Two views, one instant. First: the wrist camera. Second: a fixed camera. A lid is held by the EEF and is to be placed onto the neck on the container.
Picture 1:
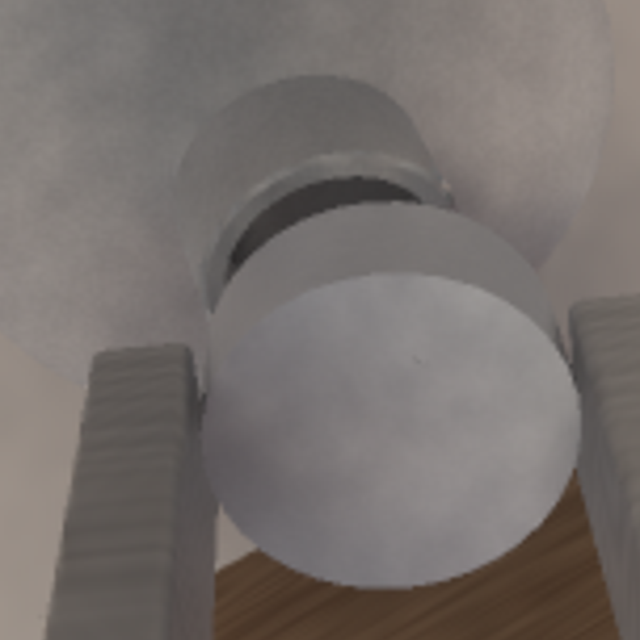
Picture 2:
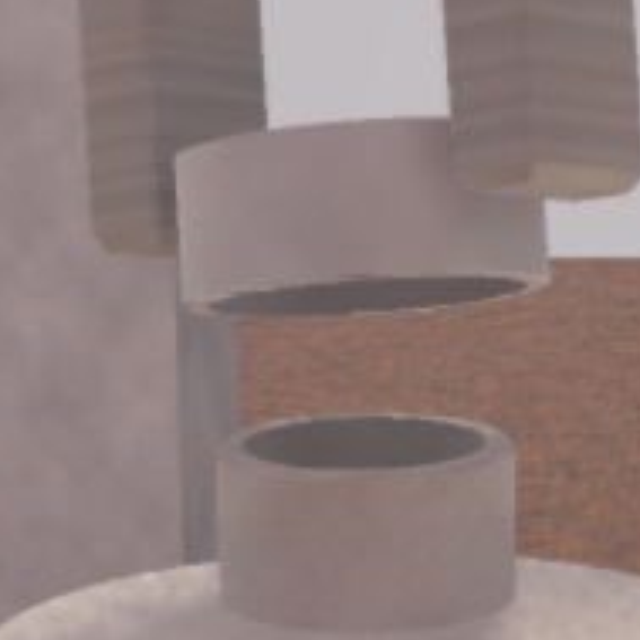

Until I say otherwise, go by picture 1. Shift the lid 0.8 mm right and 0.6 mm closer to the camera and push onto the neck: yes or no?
No. That move goes the wrong way. Swing the lid's back end 9° right and 14° farther from the camera, pivoting on its leading end. Shift the lid 0.8 mm left and 0.6 mm closer to the camera. Then push it straight on.
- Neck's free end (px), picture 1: (335, 270)
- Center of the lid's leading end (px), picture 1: (383, 360)
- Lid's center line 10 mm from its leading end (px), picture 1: (389, 419)
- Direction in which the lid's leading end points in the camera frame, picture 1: [-0.05, -0.57, 0.82]
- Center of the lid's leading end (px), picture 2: (366, 297)
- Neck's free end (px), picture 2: (363, 442)
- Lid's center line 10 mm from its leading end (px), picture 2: (358, 184)
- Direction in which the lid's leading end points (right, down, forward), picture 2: [0.06, 1.00, -0.08]
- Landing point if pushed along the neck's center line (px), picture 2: (369, 444)
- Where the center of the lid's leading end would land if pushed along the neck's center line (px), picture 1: (345, 272)
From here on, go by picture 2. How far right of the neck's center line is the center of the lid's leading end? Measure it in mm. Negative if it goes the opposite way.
+0.5
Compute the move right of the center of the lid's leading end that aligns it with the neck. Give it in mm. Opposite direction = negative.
-0.5
